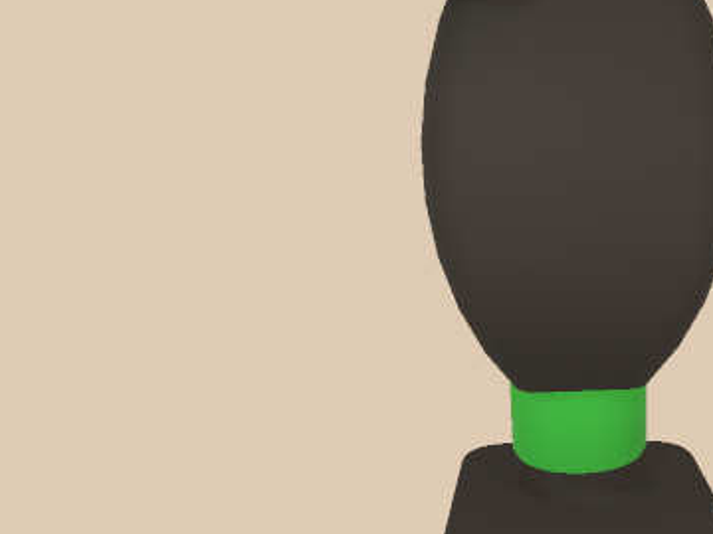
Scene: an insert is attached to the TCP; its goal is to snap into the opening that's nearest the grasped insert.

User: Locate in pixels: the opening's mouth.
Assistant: x=584, y=478

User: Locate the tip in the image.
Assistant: x=579, y=448

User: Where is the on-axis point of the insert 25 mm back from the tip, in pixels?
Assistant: x=575, y=259

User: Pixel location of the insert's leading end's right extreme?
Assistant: x=642, y=446

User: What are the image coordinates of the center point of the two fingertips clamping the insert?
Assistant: x=566, y=15

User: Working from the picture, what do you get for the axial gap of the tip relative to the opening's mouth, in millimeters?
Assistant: 3

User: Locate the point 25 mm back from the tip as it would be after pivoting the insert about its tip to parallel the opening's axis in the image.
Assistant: x=579, y=257

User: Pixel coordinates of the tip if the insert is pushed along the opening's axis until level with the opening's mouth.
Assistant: x=579, y=470

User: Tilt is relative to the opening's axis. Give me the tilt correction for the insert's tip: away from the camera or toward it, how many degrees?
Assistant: Toward the camera, 3.4°

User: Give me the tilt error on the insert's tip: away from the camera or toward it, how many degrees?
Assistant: Away from the camera, 3.4°

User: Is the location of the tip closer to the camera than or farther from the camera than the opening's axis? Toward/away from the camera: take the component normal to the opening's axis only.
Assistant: farther

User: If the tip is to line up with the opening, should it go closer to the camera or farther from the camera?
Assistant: closer

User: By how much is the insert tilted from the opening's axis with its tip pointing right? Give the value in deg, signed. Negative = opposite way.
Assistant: 1.1
